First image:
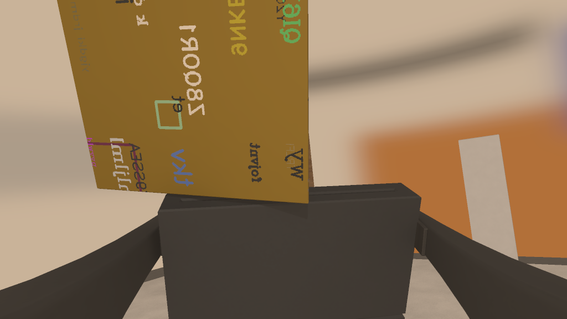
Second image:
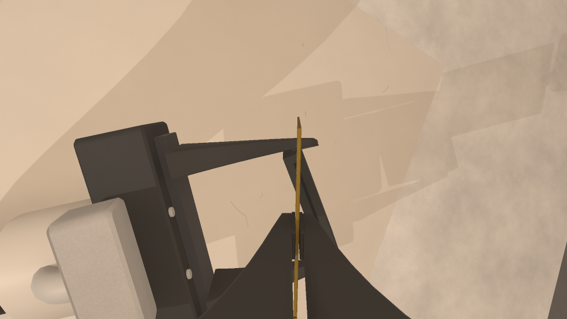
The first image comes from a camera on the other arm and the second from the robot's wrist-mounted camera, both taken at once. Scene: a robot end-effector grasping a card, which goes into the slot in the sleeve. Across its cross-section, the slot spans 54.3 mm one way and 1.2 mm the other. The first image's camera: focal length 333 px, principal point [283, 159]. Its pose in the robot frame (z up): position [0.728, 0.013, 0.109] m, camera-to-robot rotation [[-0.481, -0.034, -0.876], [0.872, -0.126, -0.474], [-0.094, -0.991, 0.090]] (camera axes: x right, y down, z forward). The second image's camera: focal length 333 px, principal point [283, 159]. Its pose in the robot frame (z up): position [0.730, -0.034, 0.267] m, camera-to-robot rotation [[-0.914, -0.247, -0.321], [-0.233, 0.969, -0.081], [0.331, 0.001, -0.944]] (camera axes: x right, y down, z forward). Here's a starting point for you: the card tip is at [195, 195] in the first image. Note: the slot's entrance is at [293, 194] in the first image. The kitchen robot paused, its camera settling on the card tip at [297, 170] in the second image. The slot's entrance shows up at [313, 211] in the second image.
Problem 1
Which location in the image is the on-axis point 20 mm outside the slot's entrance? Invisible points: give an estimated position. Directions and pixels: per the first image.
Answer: [295, 115]
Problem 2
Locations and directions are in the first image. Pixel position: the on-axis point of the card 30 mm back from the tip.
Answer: [180, 63]
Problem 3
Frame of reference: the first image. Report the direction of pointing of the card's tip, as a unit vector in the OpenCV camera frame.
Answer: [0.03, 0.95, 0.31]
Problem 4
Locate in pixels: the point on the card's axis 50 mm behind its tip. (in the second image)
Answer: [297, 197]
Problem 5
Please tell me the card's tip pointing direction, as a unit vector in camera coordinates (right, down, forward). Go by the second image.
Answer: [0.04, -0.16, 0.99]
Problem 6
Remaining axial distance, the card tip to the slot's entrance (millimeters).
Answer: 1.3 mm
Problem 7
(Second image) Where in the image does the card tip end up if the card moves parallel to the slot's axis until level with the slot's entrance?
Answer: [297, 169]
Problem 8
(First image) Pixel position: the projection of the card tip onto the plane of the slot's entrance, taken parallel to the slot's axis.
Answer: [196, 200]
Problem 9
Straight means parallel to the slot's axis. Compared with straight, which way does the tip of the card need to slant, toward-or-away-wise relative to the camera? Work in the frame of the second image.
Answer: Toward the camera
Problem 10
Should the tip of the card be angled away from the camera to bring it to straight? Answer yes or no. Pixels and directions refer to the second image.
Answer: no
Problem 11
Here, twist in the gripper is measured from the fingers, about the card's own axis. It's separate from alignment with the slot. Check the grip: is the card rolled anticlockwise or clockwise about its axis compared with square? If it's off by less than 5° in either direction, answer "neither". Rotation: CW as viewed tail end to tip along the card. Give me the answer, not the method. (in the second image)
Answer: neither
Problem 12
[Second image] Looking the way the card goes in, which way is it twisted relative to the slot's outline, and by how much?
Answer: Clockwise, 22°
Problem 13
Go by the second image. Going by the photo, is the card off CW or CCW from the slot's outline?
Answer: It's off 22° CW.
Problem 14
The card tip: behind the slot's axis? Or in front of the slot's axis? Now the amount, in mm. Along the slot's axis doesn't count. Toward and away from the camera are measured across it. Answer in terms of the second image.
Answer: in front, 23.4 mm
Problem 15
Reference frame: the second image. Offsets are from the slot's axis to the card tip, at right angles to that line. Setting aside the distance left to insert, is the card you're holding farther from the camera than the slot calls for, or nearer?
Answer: Nearer
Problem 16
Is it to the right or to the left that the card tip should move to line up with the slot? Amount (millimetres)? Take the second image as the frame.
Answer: right, 4.1 mm
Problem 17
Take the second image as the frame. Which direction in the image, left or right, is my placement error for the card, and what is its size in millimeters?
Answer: Left, 4.1 mm
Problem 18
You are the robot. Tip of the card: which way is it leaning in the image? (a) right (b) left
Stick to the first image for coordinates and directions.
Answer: a
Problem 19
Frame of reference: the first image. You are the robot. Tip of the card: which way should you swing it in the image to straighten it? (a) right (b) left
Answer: b
